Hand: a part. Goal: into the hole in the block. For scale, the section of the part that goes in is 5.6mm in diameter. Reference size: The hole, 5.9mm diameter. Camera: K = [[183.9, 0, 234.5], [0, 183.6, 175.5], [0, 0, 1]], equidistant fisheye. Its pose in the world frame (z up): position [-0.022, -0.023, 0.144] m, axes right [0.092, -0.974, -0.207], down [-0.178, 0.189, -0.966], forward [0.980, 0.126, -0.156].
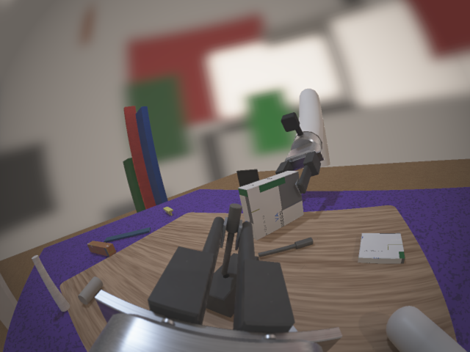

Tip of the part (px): (224, 272)
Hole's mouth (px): (226, 275)
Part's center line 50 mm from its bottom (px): (232, 227)
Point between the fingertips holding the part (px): (231, 229)
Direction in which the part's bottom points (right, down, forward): [-0.16, 0.97, 0.20]
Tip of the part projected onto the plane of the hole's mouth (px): (224, 273)
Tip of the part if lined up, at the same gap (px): (225, 275)
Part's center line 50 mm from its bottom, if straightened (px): (209, 226)
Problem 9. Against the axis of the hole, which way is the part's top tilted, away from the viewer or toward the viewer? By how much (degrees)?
Toward, 7.6°
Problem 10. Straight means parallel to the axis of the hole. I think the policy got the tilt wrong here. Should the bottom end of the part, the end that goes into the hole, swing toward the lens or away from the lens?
toward
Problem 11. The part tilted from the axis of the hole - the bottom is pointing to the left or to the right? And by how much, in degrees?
Left, 20.0°
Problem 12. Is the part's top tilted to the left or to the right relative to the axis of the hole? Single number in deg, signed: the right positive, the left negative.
20.0
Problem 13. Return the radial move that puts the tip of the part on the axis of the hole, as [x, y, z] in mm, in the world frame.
[-3.4, -2.3, 0.0]
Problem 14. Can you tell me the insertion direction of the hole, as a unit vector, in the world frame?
[0.00, 0.00, -1.00]
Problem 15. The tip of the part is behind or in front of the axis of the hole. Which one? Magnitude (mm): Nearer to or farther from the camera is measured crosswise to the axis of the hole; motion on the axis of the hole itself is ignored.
Behind, 4 mm
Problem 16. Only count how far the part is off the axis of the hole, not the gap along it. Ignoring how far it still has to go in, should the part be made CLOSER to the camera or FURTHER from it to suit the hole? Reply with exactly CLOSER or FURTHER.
CLOSER
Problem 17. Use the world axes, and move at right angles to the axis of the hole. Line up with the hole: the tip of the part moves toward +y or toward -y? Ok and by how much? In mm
-y, 2 mm
